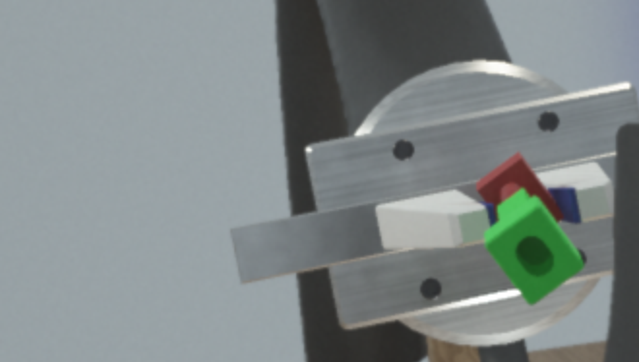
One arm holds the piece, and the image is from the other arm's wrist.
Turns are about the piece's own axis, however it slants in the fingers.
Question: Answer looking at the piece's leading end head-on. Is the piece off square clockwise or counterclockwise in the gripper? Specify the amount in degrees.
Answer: counterclockwise, 26 degrees
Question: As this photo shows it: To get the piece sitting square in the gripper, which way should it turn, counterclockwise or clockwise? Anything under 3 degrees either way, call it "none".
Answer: clockwise
